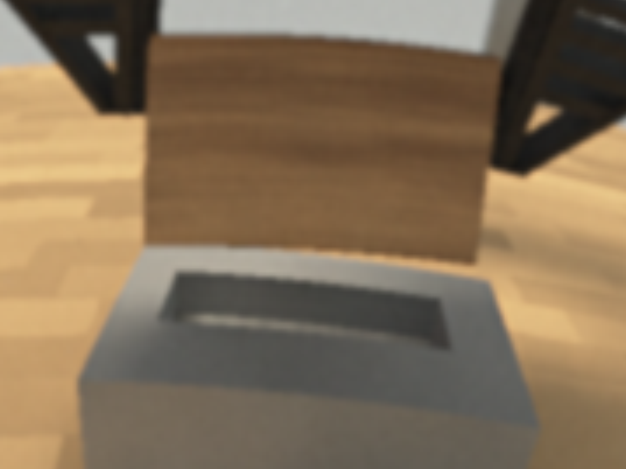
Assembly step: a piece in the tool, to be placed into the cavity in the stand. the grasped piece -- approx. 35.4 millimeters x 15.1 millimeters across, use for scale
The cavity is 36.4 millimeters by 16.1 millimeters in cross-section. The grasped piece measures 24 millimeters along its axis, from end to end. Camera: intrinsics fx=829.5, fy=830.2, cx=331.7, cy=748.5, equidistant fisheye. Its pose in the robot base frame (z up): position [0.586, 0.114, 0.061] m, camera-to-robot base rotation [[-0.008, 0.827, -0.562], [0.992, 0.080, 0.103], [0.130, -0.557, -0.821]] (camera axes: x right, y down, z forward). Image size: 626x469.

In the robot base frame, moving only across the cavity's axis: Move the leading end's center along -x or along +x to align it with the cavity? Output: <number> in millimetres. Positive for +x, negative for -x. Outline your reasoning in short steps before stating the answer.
Move right ≈ 0.6 mm, along [0.02, 1.00, 0.00]
Move farther from the camera ≈ 8.1 mm, along [-1.00, 0.02, 0.00]
x: 0.6 × 0.02 + 8.1 × -1.0 = -8.1 mm
Answer: -8.1
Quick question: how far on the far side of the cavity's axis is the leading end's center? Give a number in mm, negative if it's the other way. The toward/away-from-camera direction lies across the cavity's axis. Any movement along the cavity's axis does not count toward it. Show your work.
Leading end at (310, 244), cavity at (307, 304)
Gap along the axis ≈ 11.7 mm
Pushed straight in, it lands at (299, 331)
Its miss has a component of 27.5 px closer to the camera
Scale that way ≈ 3.38 px/mm
Offset = 27.5 / 3.38 = 8.1 mm
Answer: -8.1
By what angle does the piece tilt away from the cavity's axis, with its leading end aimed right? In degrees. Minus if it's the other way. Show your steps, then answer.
Leading end at (310, 244)
20 mm back along its center line: (322, 78)
If it were straight, that would be at (333, 80)
The difference has a component of 11.1 px left
At about 9.53 px/mm, that's 11.1 / 9.53 = 1.2 mm
Its back end leans asin(1.2 / 20) = 3° that way, so its leading end points right
Answer: +3
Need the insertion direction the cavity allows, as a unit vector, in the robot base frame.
[0.00, 0.00, -1.00]
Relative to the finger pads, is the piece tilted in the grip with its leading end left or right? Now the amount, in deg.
right, 6 degrees
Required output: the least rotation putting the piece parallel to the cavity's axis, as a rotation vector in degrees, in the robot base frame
[-3, 16, 0]
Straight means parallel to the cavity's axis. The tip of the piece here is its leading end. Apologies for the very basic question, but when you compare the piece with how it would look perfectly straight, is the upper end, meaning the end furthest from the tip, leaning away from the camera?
Yes
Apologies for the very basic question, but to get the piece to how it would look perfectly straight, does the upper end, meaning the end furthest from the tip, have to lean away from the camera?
No
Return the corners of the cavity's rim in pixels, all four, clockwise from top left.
(176, 270), (440, 298), (452, 351), (156, 320)
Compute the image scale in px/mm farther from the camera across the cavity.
3.2
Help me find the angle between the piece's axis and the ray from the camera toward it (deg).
85 degrees
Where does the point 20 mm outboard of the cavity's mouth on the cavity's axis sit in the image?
(327, 161)
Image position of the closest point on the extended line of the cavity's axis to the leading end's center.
(318, 222)
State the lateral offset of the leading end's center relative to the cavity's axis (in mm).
8.2 mm
